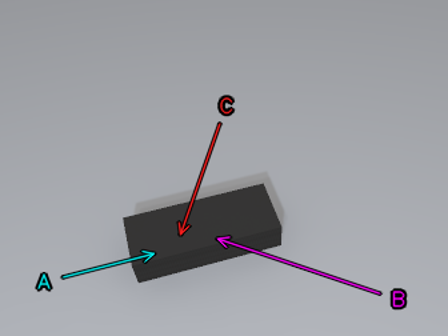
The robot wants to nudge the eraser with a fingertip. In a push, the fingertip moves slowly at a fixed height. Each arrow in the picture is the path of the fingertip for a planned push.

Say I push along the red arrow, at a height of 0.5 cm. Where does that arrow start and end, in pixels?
From (219, 123) to (180, 234)

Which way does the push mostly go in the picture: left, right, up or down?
down

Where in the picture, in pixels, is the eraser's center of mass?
(202, 231)

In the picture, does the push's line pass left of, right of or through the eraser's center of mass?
Left of it

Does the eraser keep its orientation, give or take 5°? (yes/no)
no
